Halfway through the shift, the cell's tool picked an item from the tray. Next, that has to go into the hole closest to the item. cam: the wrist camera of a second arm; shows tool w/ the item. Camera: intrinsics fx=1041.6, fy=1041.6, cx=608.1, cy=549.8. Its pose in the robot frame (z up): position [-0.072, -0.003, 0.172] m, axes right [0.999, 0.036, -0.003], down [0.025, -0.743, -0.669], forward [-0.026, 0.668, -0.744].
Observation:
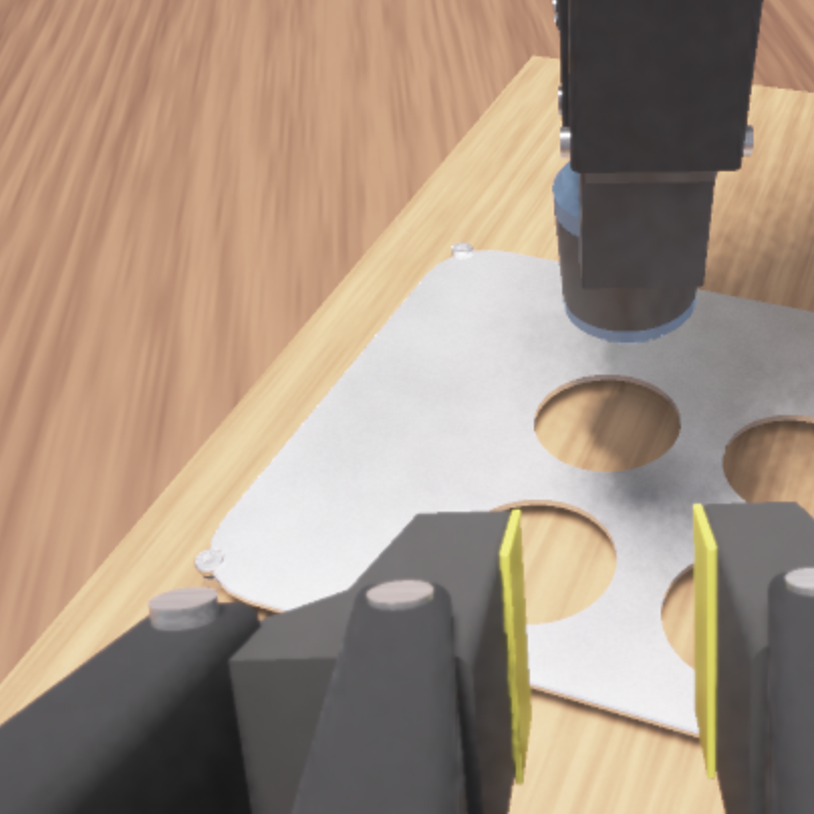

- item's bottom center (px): (630, 306)
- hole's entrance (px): (607, 420)
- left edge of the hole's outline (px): (533, 420)
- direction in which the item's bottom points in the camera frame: [0.05, 0.63, 0.77]
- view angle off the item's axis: 52°
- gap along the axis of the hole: 32.7 mm
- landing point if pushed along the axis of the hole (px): (628, 420)
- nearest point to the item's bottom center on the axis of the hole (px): (606, 307)
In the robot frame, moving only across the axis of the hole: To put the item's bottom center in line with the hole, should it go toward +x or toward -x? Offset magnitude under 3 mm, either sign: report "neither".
-x
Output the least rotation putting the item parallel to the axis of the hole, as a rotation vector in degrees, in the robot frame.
[-3, 2, 0]
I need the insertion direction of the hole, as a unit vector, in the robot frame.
[0.00, 0.00, -1.00]
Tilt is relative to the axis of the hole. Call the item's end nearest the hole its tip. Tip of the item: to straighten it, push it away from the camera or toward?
Toward
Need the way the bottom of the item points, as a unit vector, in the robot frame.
[0.04, 0.05, -1.00]
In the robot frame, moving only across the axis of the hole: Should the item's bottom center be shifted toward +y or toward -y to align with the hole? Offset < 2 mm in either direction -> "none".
none
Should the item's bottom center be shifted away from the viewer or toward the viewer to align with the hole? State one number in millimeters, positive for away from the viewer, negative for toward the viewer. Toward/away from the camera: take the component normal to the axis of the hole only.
-0.1
